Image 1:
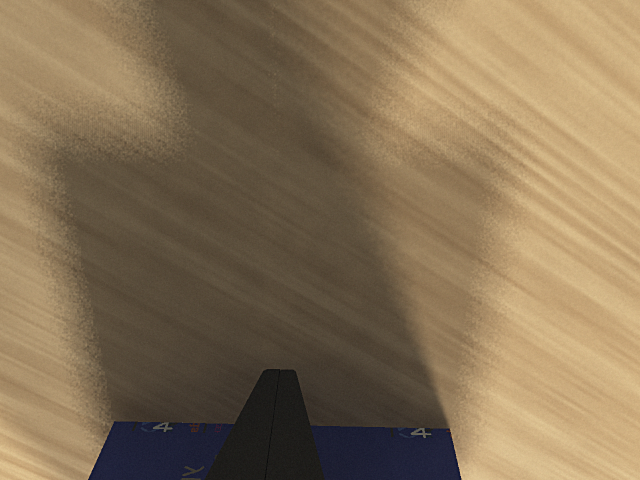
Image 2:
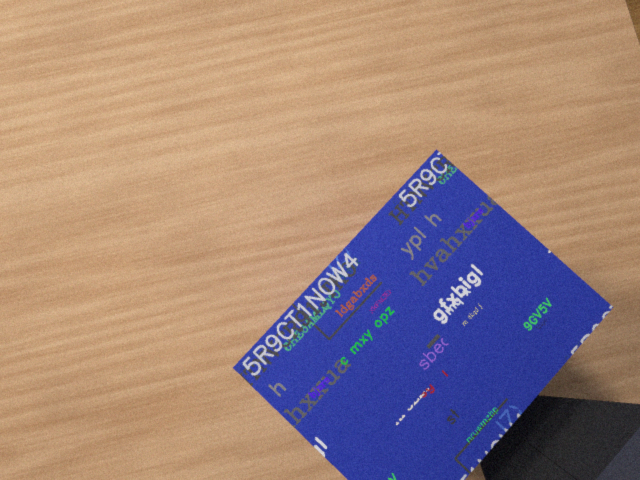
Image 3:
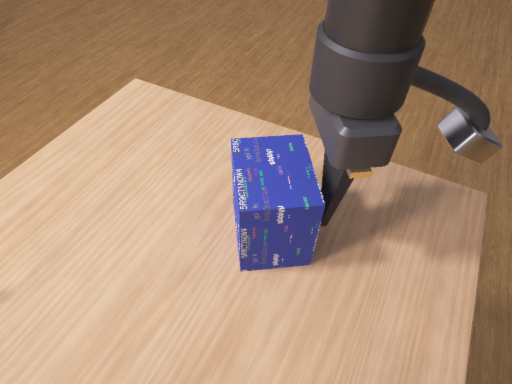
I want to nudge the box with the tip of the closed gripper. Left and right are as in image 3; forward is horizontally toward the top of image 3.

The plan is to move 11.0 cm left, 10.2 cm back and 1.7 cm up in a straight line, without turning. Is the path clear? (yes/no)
no
